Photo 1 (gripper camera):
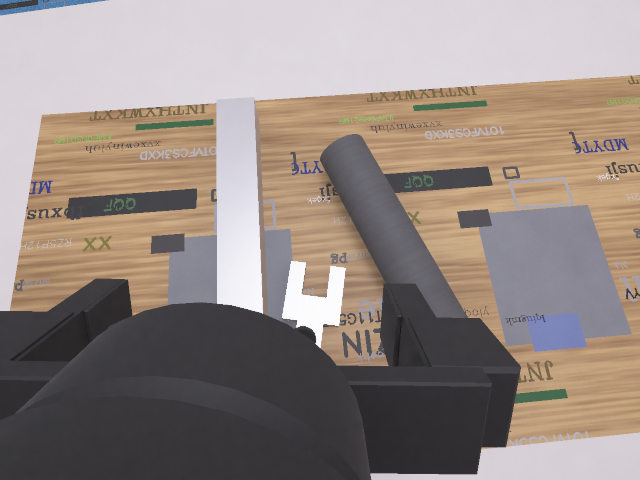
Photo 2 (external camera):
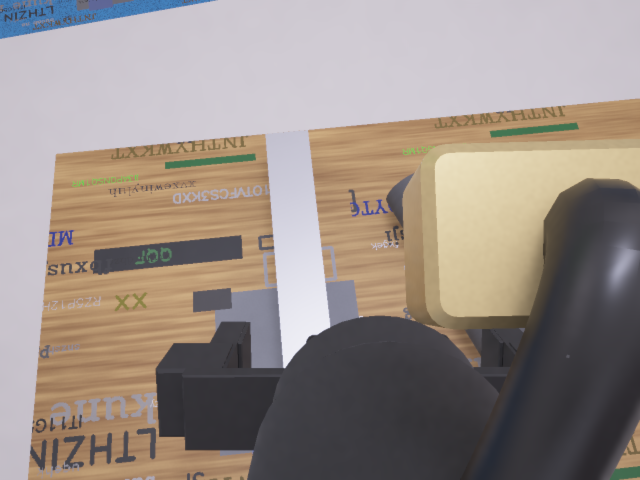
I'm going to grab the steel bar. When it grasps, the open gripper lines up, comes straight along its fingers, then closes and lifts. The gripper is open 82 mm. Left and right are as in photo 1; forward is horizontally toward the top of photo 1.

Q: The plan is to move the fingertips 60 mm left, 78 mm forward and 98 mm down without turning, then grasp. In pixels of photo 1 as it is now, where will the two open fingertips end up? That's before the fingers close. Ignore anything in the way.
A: [123, 207] and [254, 209]

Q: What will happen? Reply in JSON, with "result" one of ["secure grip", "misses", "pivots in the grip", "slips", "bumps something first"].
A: {"result": "bumps something first"}
